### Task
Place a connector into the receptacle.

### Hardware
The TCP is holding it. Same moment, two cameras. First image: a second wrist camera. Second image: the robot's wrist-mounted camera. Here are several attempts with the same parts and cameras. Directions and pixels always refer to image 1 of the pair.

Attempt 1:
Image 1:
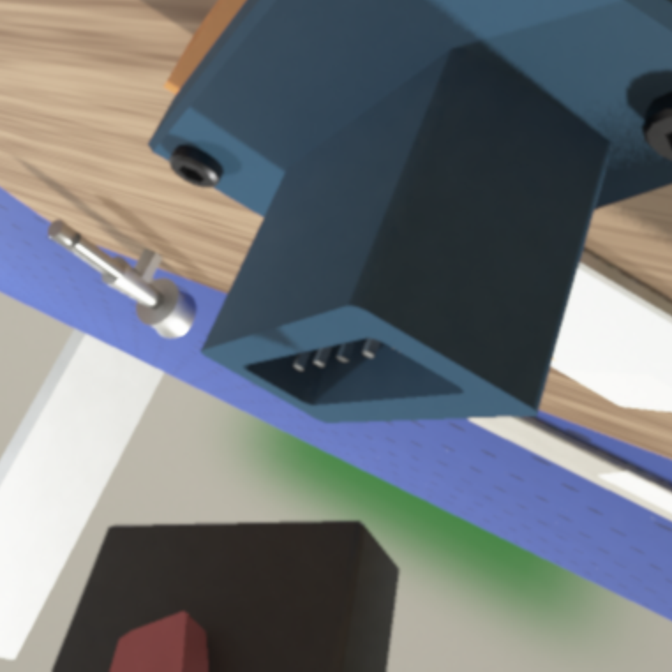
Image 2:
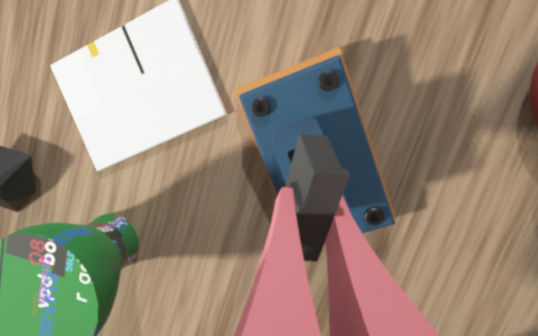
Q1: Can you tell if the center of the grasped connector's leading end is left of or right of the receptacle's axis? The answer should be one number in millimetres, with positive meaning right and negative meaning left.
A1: -2

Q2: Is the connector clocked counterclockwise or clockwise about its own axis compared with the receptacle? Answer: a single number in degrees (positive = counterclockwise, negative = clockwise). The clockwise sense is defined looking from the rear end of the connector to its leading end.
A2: -29

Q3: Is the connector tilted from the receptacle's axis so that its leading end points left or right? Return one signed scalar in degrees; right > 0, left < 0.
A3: -7

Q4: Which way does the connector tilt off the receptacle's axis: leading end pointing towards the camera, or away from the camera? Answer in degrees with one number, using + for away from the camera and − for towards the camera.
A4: 21

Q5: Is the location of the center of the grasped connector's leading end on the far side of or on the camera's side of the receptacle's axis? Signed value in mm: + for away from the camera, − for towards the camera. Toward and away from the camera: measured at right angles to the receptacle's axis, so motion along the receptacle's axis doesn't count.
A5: 8

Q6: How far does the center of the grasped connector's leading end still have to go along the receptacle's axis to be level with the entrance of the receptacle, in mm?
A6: 13 mm

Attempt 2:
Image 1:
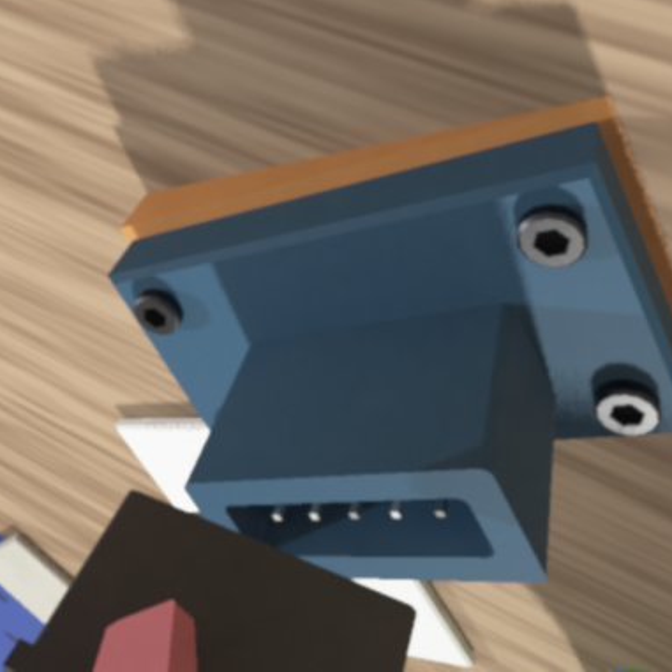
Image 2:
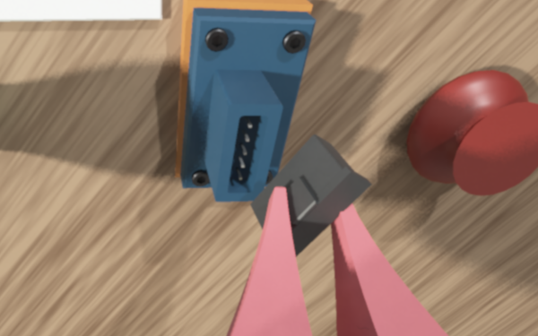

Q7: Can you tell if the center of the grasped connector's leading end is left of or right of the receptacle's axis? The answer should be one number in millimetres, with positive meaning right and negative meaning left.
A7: -6

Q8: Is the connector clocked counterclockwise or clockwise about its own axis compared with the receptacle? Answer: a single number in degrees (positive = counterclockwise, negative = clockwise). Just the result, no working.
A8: -31

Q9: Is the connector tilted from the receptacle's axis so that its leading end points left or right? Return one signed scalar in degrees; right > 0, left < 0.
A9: 3

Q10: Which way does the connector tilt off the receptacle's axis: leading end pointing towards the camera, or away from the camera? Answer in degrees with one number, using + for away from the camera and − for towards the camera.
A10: 4

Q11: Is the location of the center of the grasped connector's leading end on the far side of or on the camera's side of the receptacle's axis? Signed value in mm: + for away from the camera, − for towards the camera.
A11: -6

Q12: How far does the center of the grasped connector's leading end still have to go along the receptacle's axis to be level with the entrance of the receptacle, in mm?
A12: 10 mm

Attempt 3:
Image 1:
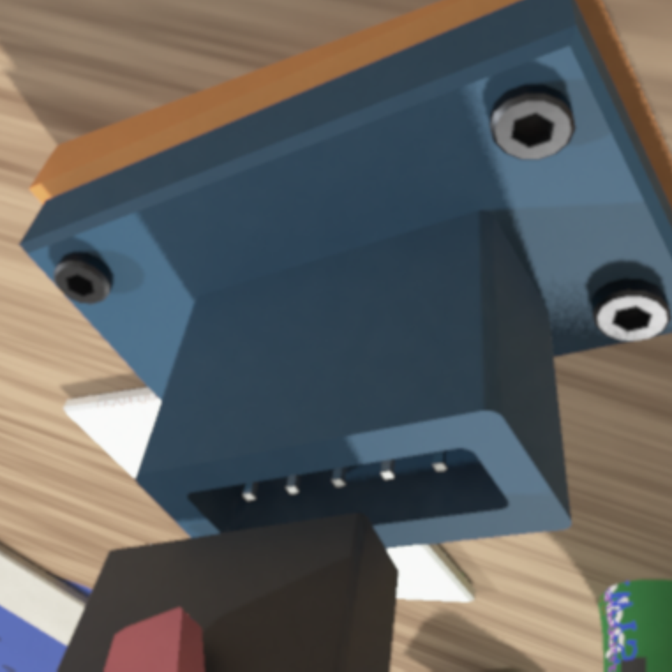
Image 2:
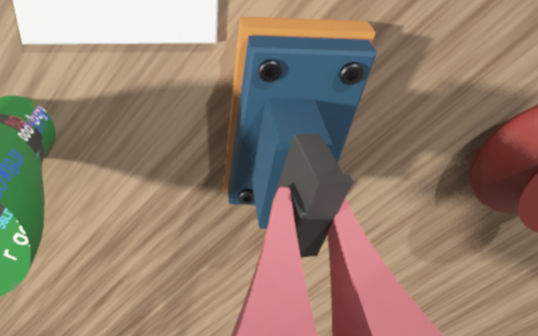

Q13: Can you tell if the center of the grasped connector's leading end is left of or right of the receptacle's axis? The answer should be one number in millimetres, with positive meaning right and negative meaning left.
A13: -6

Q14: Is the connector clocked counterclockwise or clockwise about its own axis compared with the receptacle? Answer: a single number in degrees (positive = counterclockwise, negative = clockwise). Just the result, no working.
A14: -2

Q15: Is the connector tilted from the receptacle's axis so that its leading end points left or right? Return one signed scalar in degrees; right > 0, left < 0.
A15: 3

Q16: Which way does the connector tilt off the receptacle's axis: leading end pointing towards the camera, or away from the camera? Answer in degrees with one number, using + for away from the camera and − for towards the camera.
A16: 9

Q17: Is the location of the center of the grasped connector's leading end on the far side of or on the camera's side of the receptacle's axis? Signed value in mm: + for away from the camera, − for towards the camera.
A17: 7

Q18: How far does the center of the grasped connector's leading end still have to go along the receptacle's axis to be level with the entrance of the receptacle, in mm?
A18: 3 mm

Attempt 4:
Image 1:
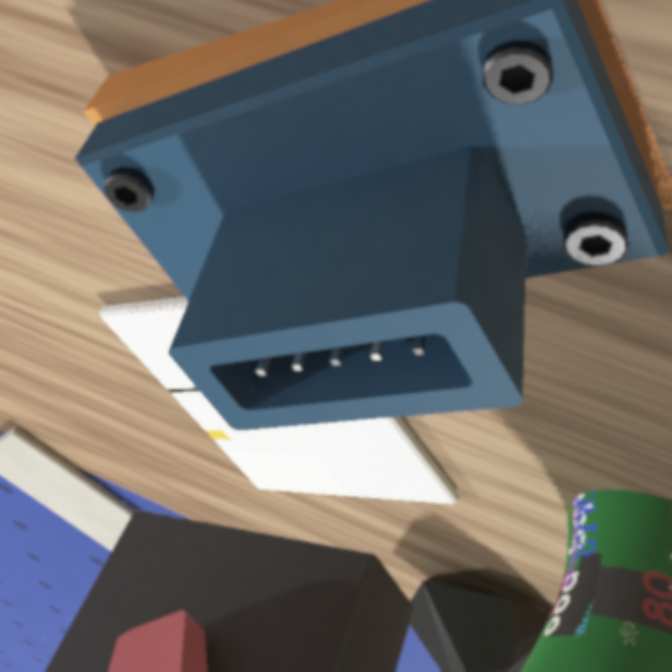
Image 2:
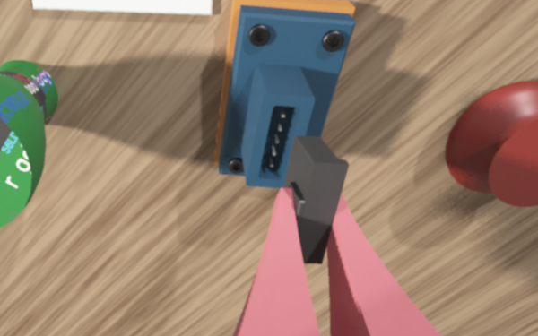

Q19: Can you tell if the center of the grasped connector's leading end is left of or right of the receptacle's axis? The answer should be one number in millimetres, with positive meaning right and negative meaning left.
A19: -2

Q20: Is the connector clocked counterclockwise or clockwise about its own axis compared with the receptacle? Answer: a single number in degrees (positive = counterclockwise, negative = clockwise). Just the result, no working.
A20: 0

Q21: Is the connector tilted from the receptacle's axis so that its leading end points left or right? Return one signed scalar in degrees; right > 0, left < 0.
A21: 9

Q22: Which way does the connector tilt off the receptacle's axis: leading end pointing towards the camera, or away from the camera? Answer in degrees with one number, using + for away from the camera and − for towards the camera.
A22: -4

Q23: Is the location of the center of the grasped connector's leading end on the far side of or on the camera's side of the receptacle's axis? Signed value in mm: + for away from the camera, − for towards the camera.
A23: -1

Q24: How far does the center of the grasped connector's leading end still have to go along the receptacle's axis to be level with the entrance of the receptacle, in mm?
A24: 18 mm

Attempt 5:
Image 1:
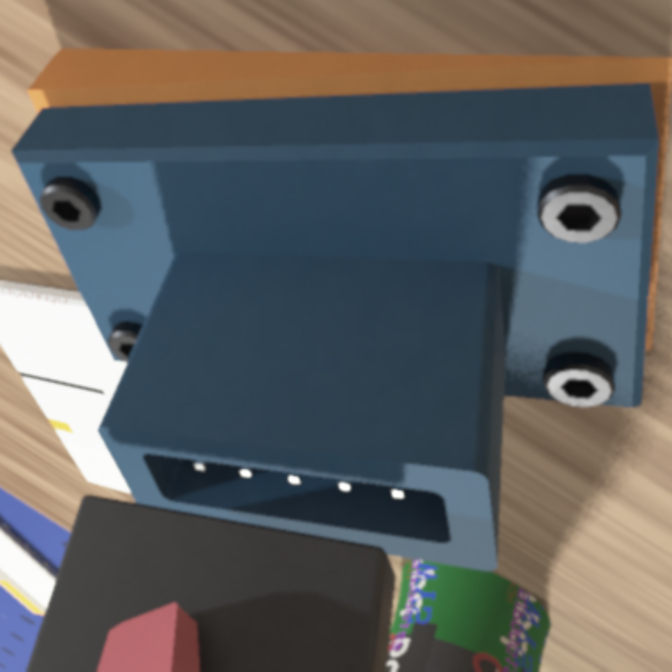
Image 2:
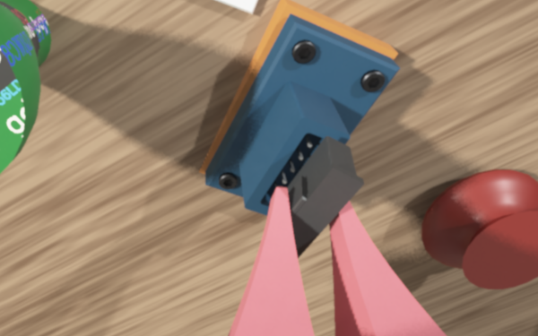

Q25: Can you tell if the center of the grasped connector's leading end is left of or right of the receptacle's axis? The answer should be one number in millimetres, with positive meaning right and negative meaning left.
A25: -4

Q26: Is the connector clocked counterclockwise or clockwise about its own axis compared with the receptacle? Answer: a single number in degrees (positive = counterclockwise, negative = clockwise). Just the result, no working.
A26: -2

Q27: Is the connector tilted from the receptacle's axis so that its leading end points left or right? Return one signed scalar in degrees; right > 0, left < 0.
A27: -3

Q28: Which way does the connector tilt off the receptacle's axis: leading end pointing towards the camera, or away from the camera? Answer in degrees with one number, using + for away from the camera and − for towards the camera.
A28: -11

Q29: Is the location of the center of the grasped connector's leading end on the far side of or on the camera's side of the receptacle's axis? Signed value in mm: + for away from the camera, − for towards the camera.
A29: -1

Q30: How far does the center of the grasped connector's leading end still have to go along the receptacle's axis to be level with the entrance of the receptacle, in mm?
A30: 4 mm
